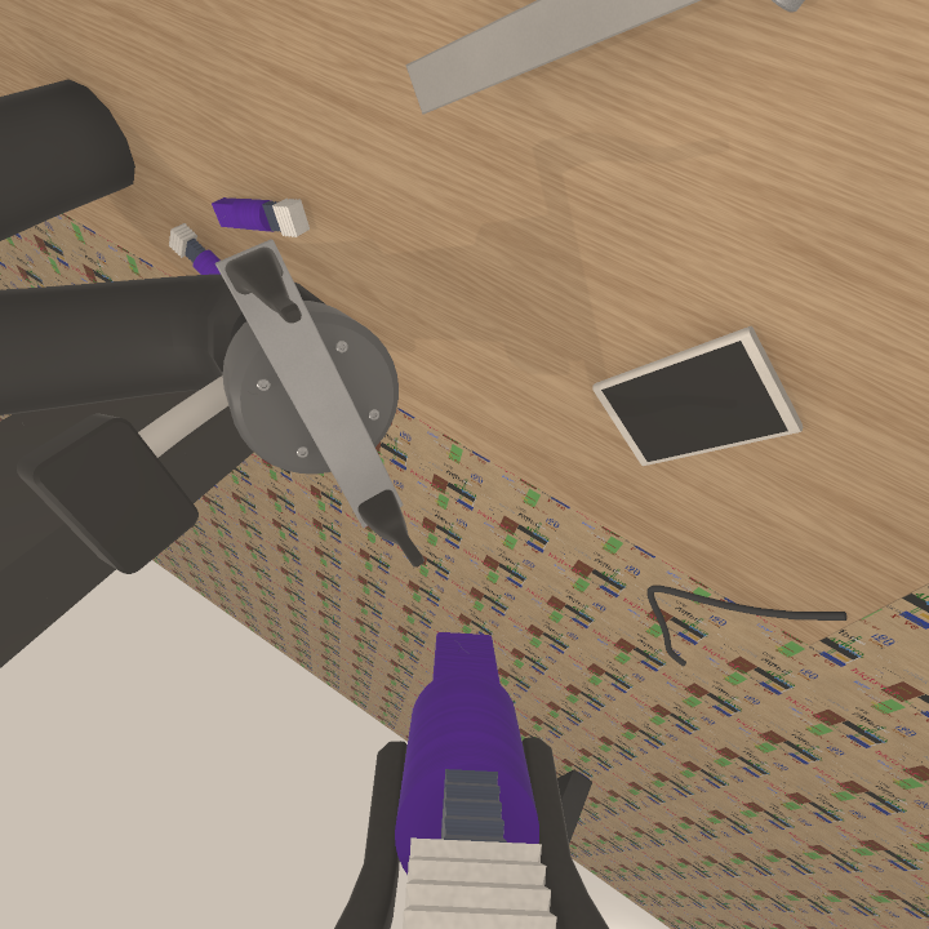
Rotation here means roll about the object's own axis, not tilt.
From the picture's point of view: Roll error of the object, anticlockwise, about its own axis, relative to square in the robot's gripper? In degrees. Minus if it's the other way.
-5

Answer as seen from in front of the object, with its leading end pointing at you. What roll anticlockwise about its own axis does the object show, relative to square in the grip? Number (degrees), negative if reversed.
5
